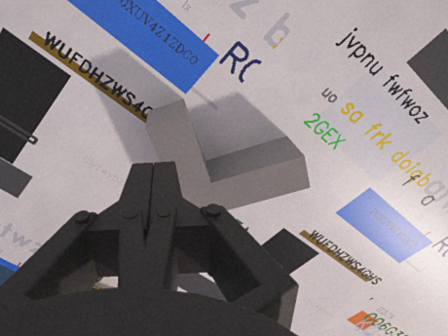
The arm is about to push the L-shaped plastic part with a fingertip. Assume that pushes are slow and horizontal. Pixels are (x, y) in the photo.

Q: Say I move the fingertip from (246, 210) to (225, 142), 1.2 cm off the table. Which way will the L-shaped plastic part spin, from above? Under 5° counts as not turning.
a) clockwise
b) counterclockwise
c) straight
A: b
